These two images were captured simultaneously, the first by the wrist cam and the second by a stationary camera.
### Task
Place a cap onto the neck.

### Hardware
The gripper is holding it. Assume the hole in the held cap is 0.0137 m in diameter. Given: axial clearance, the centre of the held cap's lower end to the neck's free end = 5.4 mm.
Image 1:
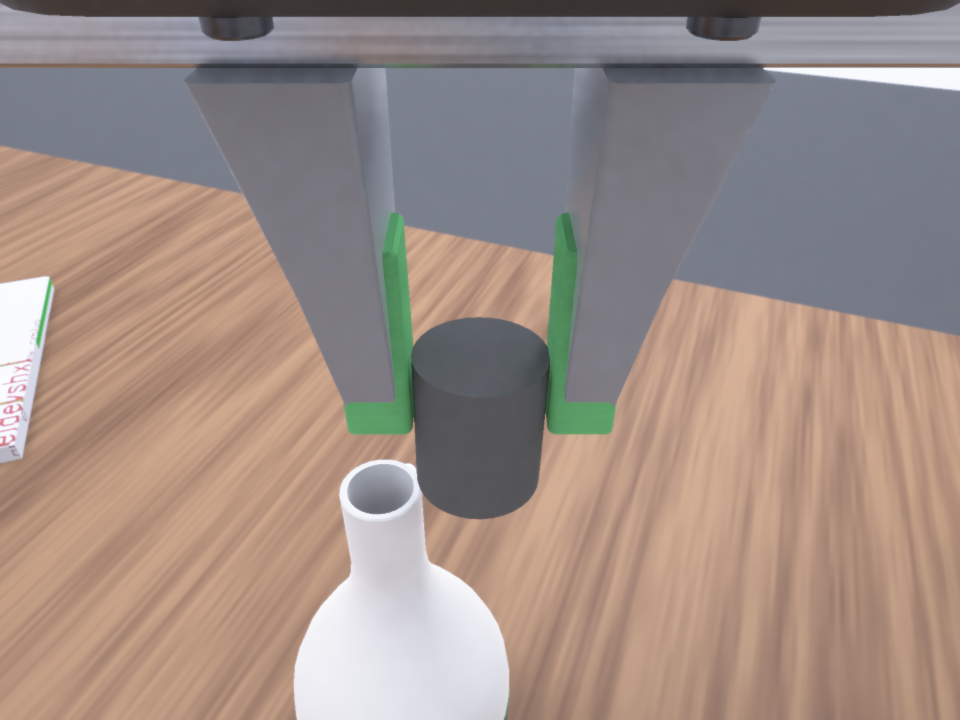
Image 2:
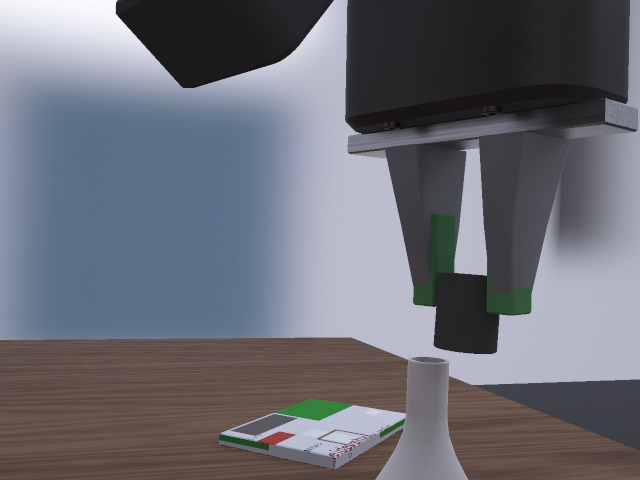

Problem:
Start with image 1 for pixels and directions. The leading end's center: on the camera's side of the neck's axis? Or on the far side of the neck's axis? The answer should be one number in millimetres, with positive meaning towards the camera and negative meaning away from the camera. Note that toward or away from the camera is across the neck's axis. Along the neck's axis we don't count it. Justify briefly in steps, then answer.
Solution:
Image 1: leading end at (477, 473), neck at (380, 488)
Image 2: leading end at (464, 349), neck at (428, 359)
Let g be the gap along the axis, d the offset away from image 1's camera, and s the offset to the right in image 1
s ≈ 14.3 mm
In image 1 it looks 0.0 mm out along the axis: 0.67 g + 0.74 d - 0.07 s = 0.0
In image 2 it looks 3.6 mm out along the axis: 0.99 g + 0.13 d - 0.09 s = 3.6
Solving: g = 5.4 mm, d = -3.5 mm
So: 3.5

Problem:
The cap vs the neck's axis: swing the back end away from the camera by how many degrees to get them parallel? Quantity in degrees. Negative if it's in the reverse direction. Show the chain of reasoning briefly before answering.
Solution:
If it were straight, the cap would be seen about 43° from end-on
It's seen about 45° from end-on
Its back end leans 45 - 43 = 2° away from the camera, so its leading end points towards the camera
So: -2

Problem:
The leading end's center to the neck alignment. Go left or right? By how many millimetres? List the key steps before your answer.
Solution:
Leading end at (477, 473), neck at (380, 488)
Gap along the axis ≈ 5.4 mm
Pushed straight on, it lands at (477, 499)
Its miss has a component of 96.3 px right
Scale that way ≈ 6.73 px/mm
Offset = 96.3 / 6.73 = 14.3 mm
So: Left, 14.3 mm

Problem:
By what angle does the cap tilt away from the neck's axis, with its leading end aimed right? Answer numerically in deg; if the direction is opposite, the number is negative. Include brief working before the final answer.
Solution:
Leading end at (477, 473)
20 mm back along its center line: (480, 360)
If it were straight, that would be at (478, 363)
The difference has a component of 2.7 px right
At about 7.93 px/mm, that's 2.7 / 7.93 = 0.3 mm
Its back end leans asin(0.3 / 20) = 1° that way, so its leading end points left
So: -1
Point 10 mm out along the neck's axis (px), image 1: (374, 440)
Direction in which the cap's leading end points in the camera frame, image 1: [-0.02, 0.81, 0.58]
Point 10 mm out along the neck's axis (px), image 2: (429, 326)
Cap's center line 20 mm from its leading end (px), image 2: (469, 277)
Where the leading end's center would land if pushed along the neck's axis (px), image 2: (464, 368)

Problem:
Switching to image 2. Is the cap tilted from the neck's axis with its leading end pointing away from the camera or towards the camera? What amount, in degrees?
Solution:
Towards, 1°

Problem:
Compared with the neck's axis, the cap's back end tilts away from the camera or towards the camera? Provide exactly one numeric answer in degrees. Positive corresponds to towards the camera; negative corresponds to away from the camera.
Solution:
-1

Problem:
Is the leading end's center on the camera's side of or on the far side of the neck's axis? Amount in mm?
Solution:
Camera's side, 10.7 mm
